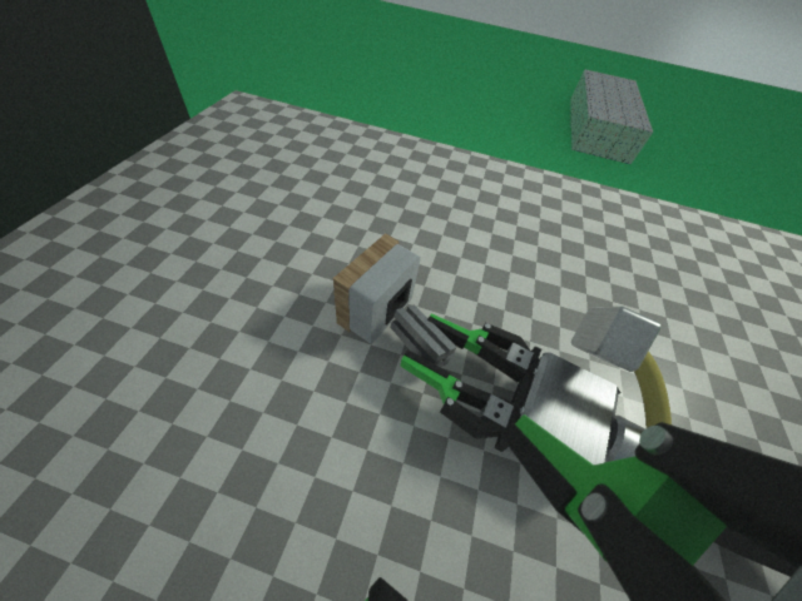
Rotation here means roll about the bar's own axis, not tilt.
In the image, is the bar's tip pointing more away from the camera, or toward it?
Away
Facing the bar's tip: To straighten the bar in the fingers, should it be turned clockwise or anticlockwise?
Clockwise
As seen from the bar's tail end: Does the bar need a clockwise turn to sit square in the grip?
No
